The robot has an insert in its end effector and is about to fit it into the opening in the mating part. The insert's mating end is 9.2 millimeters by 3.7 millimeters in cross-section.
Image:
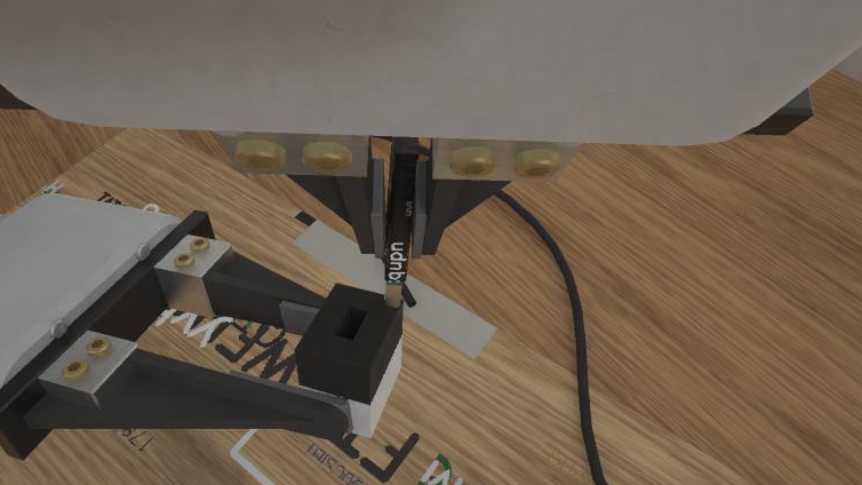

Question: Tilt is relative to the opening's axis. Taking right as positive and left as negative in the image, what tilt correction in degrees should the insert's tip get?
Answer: 3°
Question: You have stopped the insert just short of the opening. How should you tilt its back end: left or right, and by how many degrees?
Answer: Left, 3°
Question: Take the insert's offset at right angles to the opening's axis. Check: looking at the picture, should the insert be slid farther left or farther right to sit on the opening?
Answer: Farther left
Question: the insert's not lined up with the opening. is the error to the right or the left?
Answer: to the right
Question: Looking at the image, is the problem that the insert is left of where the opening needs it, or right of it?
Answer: It's right of it.
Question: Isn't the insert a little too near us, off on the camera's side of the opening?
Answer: No
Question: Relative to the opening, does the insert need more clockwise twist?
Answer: Yes.
